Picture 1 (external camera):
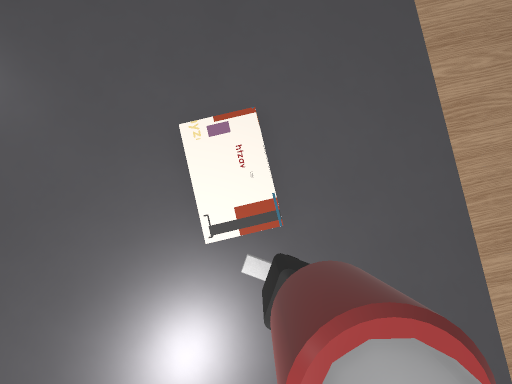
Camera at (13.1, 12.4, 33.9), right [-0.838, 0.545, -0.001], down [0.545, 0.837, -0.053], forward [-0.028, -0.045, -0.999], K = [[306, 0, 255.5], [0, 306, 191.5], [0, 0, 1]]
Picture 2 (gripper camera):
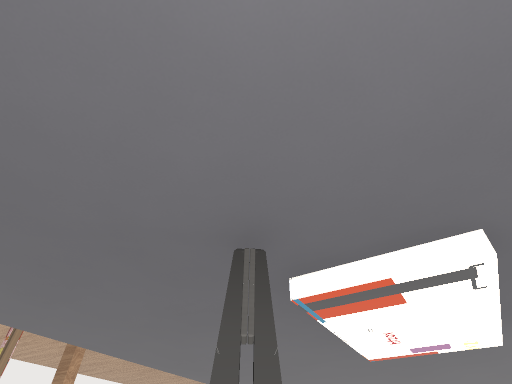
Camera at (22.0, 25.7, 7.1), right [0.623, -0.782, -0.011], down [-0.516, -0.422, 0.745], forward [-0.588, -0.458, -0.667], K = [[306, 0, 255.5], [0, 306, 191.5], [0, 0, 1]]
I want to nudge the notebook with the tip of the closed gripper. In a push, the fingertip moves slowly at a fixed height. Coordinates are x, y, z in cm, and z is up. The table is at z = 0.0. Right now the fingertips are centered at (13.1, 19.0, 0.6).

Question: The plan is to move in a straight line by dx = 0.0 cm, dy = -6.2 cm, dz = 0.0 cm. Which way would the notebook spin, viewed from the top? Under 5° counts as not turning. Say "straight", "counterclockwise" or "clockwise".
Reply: straight

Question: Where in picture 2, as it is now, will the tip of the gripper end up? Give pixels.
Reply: (346, 294)

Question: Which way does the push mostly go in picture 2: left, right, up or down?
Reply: right

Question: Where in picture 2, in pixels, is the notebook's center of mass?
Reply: (408, 316)

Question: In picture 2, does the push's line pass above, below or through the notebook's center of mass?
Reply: Through it

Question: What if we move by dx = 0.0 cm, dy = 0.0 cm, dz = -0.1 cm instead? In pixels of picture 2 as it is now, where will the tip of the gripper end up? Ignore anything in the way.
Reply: (249, 252)
